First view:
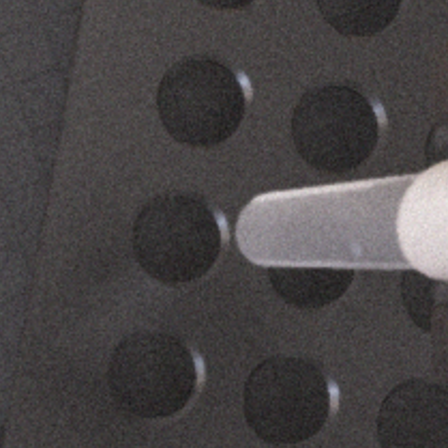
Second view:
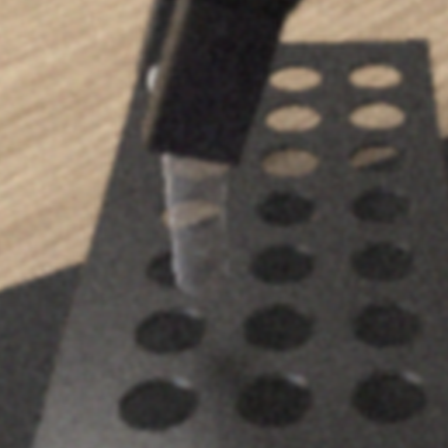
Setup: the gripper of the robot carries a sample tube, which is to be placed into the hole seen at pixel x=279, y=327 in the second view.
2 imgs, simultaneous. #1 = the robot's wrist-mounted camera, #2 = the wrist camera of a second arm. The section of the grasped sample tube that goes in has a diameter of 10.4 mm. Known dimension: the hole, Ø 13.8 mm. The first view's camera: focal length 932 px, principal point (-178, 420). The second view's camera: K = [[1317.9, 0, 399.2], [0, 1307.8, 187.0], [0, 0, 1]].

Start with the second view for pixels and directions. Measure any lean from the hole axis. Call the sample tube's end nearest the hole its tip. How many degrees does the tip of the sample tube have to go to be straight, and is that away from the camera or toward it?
10°, toward the camera
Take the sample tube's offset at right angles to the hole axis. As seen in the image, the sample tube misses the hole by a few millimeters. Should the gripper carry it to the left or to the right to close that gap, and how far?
To the right, 14.2 mm
